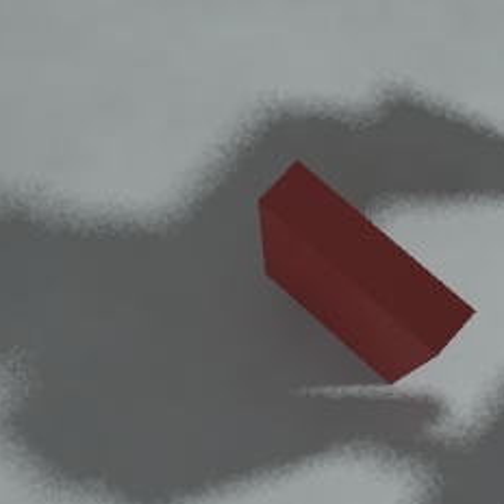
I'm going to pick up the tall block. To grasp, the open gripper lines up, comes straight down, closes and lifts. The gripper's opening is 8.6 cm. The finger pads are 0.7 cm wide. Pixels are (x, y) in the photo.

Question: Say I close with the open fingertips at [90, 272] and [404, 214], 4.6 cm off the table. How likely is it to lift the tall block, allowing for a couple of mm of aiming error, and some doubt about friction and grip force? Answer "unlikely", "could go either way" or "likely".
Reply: unlikely
